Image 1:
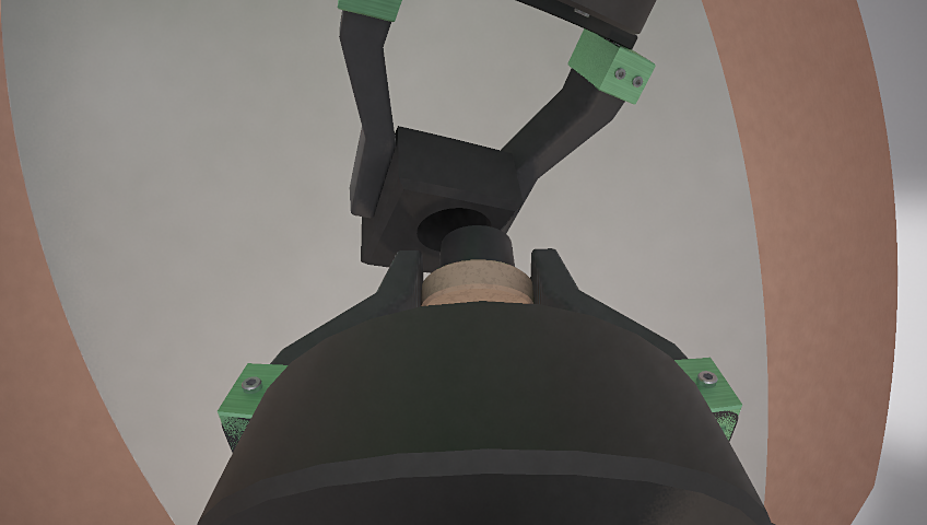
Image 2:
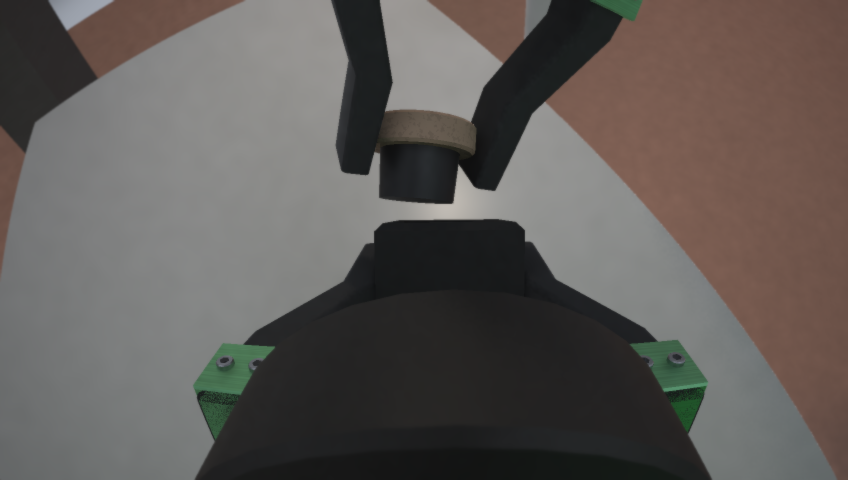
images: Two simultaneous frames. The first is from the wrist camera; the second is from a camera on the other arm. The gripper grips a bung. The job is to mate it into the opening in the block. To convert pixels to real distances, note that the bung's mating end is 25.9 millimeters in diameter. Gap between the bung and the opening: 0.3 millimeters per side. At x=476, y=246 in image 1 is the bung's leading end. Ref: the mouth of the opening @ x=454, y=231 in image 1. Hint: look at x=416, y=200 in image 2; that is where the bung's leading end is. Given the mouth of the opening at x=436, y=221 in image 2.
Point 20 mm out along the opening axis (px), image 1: x=459, y=280
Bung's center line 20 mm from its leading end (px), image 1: x=477, y=297
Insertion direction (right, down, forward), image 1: [-0.10, -0.84, 0.53]
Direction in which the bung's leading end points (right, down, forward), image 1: [0.00, -0.85, 0.53]
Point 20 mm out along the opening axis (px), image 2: x=435, y=161
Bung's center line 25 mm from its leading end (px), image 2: x=422, y=126
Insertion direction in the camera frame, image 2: [0.01, 1.00, 0.06]
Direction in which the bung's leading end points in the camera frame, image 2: [-0.08, 1.00, 0.02]
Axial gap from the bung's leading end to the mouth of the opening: 7.0 mm
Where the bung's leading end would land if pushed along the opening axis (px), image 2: x=416, y=221
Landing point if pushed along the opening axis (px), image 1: x=474, y=229

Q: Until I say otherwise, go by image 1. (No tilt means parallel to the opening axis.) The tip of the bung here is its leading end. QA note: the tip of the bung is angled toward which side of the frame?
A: Right

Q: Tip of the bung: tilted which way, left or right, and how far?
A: 5.6° to the right

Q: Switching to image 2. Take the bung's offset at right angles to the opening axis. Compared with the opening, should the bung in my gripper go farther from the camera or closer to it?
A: It should go farther from the camera.

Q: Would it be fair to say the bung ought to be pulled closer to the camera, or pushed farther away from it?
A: pushed
